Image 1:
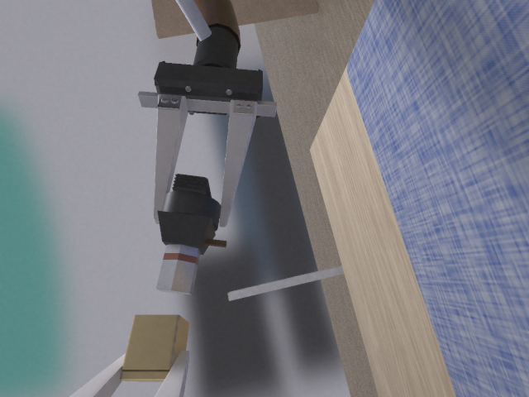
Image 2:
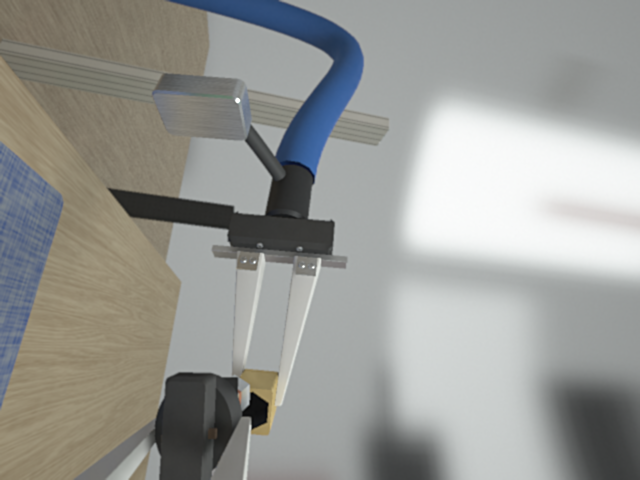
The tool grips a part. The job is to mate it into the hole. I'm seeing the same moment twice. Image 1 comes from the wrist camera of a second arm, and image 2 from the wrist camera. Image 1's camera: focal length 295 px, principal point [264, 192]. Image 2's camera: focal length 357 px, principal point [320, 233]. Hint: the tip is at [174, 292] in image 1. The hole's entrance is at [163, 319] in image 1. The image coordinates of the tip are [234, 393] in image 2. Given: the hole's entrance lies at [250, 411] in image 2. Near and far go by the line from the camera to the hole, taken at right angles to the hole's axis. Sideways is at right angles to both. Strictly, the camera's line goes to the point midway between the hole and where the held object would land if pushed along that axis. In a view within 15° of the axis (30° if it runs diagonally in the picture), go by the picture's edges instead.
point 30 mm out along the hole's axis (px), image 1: [172, 271]
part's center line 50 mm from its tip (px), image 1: [191, 212]
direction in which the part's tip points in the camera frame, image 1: [-0.10, 0.91, -0.41]
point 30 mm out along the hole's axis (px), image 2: [239, 437]
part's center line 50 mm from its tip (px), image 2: [198, 422]
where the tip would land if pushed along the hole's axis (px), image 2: [239, 384]
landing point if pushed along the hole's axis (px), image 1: [171, 314]

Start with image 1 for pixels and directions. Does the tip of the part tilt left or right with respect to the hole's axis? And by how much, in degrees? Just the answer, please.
left, 3°

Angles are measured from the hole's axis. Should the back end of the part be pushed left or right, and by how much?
Left, 3°

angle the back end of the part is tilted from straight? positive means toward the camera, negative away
+10°

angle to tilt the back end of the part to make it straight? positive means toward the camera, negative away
-10°

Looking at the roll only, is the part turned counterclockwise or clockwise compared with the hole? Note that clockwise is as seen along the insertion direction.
counterclockwise

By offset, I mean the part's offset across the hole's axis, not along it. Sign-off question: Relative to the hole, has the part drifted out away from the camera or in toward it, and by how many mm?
In toward the camera, 18.2 mm

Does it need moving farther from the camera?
Yes.

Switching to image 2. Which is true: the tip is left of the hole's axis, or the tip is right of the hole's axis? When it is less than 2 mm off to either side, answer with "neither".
left

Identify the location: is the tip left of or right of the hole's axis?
left

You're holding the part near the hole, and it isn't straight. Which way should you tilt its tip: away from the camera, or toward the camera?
toward

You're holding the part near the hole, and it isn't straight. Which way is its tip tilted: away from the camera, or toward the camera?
away
